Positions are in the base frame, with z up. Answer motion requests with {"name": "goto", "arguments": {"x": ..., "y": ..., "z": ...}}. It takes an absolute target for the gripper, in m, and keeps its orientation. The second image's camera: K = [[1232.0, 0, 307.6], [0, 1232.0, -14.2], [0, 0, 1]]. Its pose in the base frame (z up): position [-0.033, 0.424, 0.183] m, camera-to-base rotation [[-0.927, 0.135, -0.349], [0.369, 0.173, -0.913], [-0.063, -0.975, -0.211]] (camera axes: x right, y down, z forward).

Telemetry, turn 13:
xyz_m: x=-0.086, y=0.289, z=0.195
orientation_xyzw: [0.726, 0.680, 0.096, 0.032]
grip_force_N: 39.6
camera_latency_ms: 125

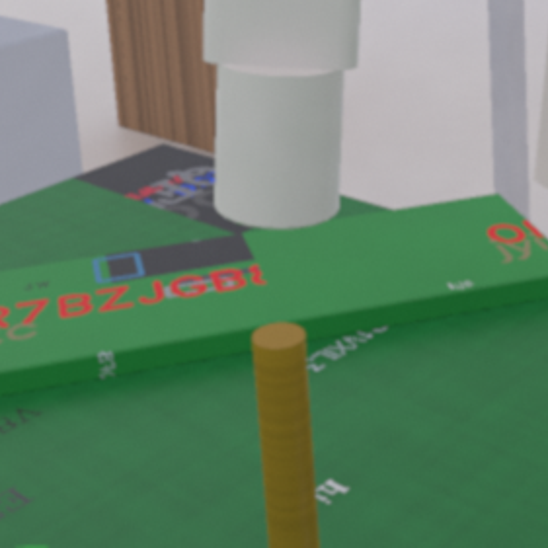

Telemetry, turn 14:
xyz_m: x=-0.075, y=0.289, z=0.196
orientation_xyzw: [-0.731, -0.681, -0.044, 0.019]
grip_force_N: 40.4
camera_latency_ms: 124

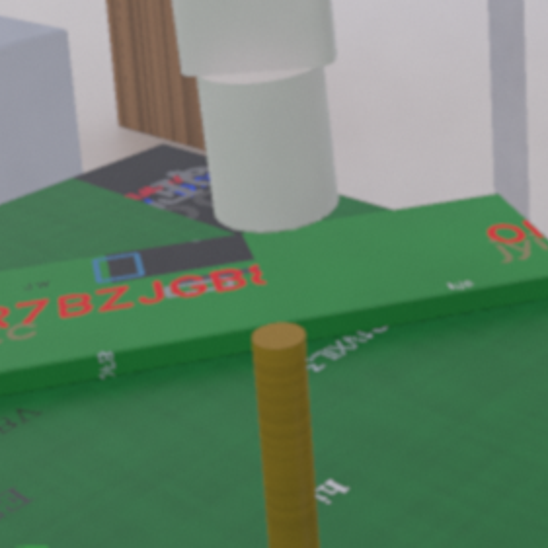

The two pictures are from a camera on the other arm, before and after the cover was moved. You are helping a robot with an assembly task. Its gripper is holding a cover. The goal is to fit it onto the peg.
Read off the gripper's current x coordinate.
-0.075 m
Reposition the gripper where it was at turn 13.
{"name": "goto", "arguments": {"x": -0.086, "y": 0.289, "z": 0.195}}
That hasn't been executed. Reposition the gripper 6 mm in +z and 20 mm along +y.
{"name": "goto", "arguments": {"x": -0.075, "y": 0.309, "z": 0.202}}
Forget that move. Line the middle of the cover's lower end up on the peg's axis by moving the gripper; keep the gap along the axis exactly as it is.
{"name": "goto", "arguments": {"x": -0.074, "y": 0.288, "z": 0.196}}
